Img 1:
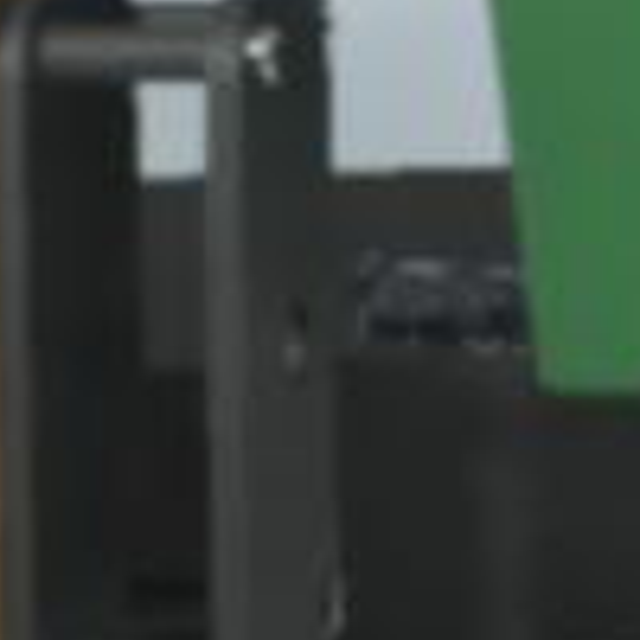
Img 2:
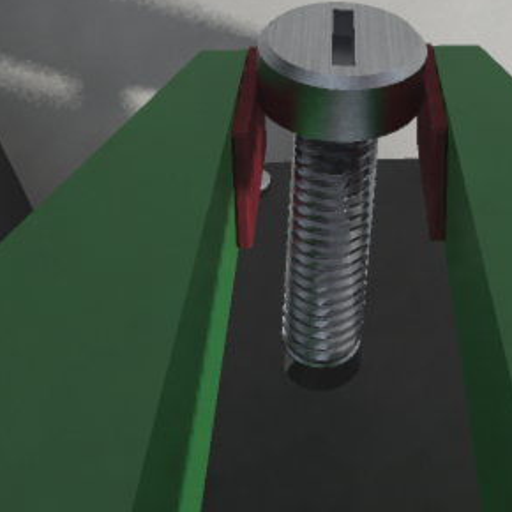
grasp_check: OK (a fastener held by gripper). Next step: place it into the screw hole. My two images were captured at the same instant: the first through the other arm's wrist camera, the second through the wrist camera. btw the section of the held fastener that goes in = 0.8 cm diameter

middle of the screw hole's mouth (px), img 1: x=298, y=343
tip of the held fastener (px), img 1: x=365, y=301
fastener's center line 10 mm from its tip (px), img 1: x=470, y=305
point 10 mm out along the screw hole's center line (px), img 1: x=404, y=345
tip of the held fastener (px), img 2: x=321, y=338
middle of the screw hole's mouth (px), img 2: x=323, y=356
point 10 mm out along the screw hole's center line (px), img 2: x=321, y=277
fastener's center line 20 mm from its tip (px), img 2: x=334, y=163
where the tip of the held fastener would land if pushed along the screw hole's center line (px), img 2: x=322, y=390
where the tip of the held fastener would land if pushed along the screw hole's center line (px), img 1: x=297, y=299
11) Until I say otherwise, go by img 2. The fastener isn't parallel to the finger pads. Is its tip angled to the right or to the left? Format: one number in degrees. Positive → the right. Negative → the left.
-4
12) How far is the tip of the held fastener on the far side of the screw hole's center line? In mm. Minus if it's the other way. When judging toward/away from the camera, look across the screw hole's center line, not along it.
-4.0
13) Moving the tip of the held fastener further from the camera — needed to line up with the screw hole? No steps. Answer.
yes
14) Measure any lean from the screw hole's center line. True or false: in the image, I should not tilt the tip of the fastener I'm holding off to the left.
True
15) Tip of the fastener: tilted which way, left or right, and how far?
4° to the left
